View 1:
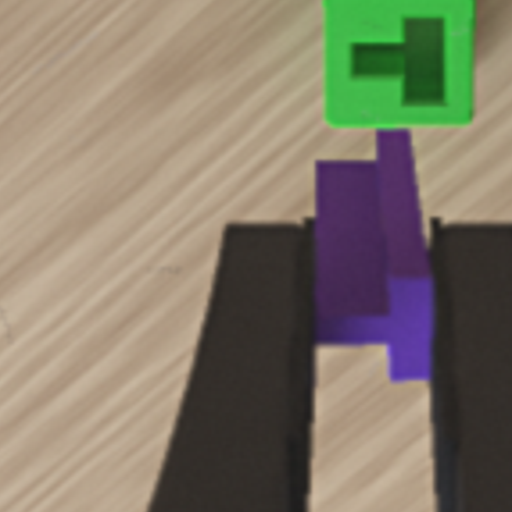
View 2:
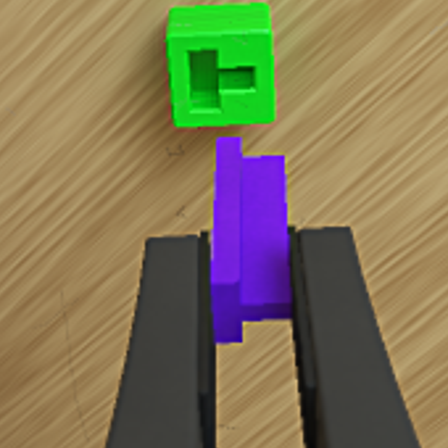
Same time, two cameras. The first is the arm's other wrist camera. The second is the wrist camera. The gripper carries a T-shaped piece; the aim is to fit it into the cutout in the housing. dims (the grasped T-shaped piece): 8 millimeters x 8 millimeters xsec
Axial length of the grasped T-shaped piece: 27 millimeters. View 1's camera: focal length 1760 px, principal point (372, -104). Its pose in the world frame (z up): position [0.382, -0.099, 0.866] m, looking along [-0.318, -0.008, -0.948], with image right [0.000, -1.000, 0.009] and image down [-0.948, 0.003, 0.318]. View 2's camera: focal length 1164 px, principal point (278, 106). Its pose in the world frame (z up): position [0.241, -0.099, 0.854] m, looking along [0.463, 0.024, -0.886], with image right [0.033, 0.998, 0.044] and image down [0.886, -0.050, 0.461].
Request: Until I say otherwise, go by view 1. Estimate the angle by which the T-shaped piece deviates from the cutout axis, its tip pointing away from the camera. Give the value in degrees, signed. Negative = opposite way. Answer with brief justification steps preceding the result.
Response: Tip at (362, 172)
20 mm back along its center line: (370, 282)
If it were straight, that would be at (363, 297)
The difference has a component of 13.7 px closer to the camera
At about 11.76 px/mm, that's 13.7 / 11.76 = 1.2 mm
Its tail end leans asin(1.2 / 20) = 3° that way, so its tip points farther from the camera
Final answer: 3

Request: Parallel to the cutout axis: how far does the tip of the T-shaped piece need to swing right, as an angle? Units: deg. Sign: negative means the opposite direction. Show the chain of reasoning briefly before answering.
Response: Tip at (362, 172)
20 mm back along its center line: (370, 282)
If it were straight, that would be at (363, 297)
The difference has a component of 7.2 px right
At about 13.5 px/mm, that's 7.2 / 13.5 = 0.5 mm
Its tail end leans asin(0.5 / 20) = 1° that way, so its tip points left
Final answer: 1
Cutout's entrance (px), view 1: (399, 60)
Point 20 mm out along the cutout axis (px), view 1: (404, 153)
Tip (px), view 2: (251, 164)
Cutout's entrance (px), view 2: (221, 80)
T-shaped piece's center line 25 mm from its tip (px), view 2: (252, 298)
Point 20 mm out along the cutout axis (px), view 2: (221, 151)
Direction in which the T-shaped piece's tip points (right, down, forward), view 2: [-0.02, -0.51, 0.86]
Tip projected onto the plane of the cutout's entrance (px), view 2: (247, 79)
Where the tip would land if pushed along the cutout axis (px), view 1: (361, 60)

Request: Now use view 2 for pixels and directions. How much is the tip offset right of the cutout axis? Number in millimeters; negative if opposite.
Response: 3.7
